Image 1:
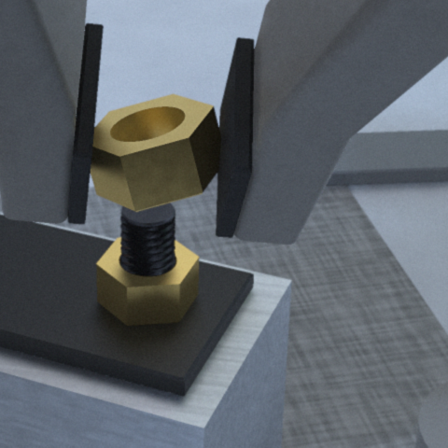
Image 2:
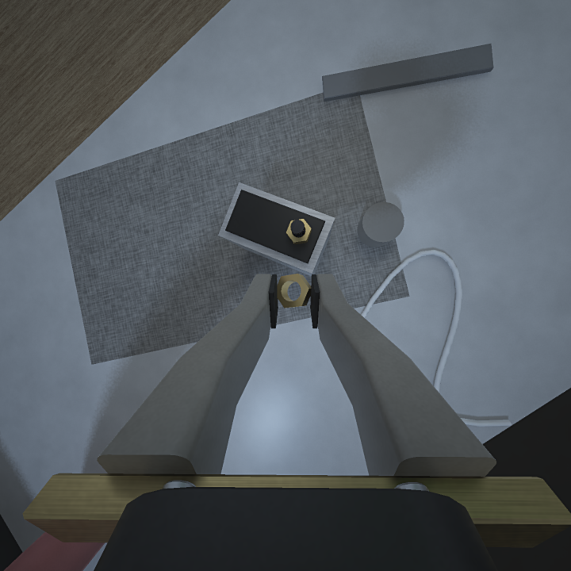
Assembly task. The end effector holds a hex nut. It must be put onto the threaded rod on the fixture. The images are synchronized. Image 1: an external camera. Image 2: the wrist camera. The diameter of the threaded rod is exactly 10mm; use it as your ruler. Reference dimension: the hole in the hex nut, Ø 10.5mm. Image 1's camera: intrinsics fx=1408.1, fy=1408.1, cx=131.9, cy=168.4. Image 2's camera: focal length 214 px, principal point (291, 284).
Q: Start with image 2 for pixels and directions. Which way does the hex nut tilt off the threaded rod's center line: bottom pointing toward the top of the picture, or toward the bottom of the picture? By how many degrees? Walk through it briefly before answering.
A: Bottom at (296, 291)
10 mm back along its center line: (289, 290)
If it were straight, that would be at (294, 292)
The difference has a component of 1.5 px toward the top of the picture
At about 2.06 px/mm, that's 1.5 / 2.06 = 0.7 mm
Its back end leans asin(0.7 / 10) = 4° that way, so its bottom points toward the bottom of the picture
Answer: Down, 4 degrees
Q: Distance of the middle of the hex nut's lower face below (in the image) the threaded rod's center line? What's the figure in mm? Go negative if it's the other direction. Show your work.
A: Bottom at (296, 291), threaded rod at (297, 226)
Gap along the axis ≈ 31.5 mm
Pushed straight on, it lands at (300, 290)
Its miss has a component of 63.8 px toward the bottom of the picture
Scale that way ≈ 1.47 px/mm
Offset = 63.8 / 1.47 = 43.4 mm
Answer: +43.4
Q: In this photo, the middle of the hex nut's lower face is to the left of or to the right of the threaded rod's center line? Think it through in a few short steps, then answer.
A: Bottom at (296, 291), threaded rod at (297, 226)
Gap along the axis ≈ 31.5 mm
Pushed straight on, it lands at (300, 290)
Its miss has a component of 3.4 px right
Scale that way ≈ 1.47 px/mm
Offset = 3.4 / 1.47 = 2.3 mm
Answer: Right
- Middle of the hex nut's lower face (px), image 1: (162, 179)
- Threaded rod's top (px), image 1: (147, 209)
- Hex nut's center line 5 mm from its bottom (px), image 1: (153, 146)
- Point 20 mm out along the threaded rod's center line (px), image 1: (148, 107)
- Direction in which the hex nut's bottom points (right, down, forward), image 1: [0.24, 0.88, 0.41]
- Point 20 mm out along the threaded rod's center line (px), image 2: (294, 217)
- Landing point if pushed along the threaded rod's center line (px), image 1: (161, 362)
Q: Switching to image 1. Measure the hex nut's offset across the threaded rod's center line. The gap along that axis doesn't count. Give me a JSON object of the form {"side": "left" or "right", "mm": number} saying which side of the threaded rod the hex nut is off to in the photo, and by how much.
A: {"side": "right", "mm": 2.2}
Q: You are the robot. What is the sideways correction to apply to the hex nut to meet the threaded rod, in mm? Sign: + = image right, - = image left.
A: -2.2 mm
